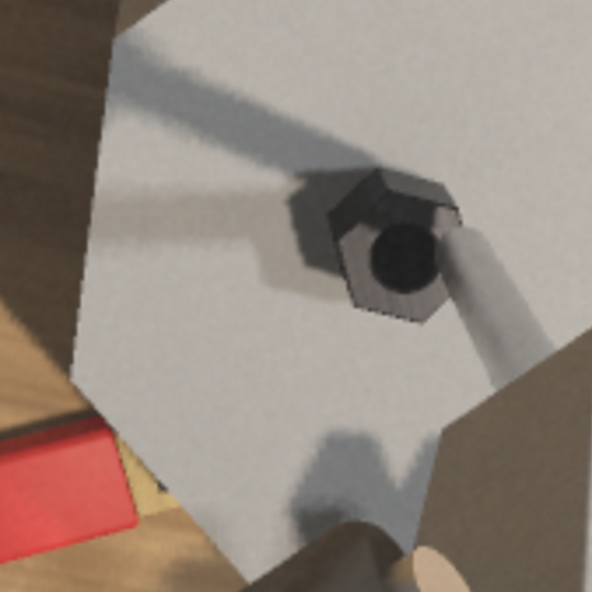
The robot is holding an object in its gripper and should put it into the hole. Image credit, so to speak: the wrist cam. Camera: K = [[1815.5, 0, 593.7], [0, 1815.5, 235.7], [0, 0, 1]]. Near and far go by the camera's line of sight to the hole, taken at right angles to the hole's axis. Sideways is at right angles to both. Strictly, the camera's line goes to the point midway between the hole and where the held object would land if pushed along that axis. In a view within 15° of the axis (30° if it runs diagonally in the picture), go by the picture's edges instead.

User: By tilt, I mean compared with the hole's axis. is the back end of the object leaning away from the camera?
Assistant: no

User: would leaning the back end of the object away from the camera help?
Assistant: yes

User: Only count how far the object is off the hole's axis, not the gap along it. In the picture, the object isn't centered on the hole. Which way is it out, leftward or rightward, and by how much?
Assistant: Rightward, 6.1 mm

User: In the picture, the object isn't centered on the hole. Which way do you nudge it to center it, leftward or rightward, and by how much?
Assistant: Leftward, 6.1 mm

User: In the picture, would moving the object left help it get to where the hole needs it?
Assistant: Yes

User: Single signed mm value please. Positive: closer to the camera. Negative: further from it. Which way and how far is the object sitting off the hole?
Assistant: 0.7
